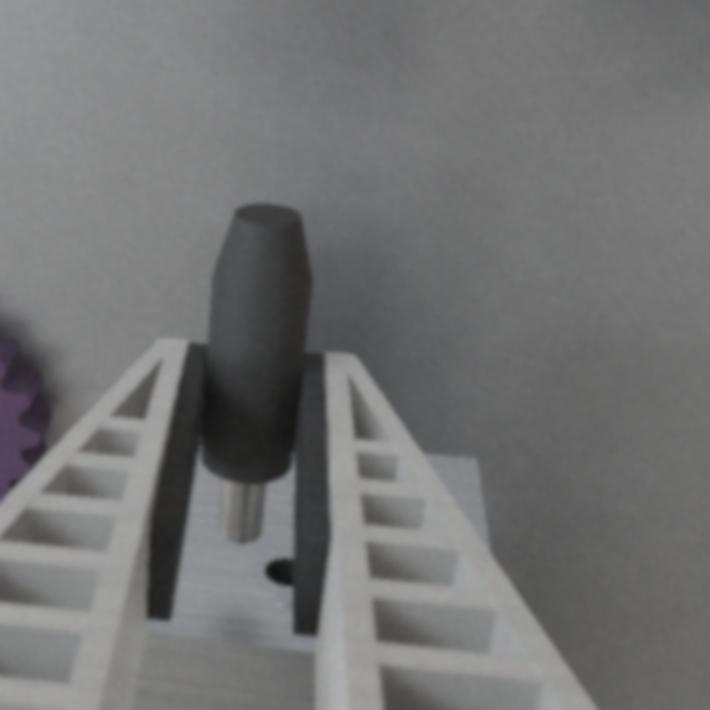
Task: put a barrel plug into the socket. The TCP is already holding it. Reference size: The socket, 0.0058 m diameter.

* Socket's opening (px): [287, 572]
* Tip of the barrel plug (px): [239, 535]
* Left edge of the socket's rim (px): [264, 570]
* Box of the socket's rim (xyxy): [264, 557, 310, 587]
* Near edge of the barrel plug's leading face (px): [238, 544]
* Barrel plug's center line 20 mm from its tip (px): [252, 391]
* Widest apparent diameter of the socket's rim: 46 px
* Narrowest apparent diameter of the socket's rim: 29 px
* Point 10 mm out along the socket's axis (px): [292, 507]
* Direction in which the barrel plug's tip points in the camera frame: [-0.04, 0.88, 0.48]
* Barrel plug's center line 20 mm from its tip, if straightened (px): [247, 393]
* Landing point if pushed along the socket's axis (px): [237, 582]
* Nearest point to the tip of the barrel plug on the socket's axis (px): [291, 525]

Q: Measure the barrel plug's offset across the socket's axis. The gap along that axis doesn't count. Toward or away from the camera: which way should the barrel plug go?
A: Away from the camera

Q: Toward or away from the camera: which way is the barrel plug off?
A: Toward the camera

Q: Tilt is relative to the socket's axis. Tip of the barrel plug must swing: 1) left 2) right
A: 2

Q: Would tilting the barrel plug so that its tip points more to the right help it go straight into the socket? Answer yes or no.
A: yes

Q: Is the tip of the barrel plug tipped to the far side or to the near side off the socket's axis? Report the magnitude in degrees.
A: 1° to the near side

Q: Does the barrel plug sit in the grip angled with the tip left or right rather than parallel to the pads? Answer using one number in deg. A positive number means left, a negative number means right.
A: 0
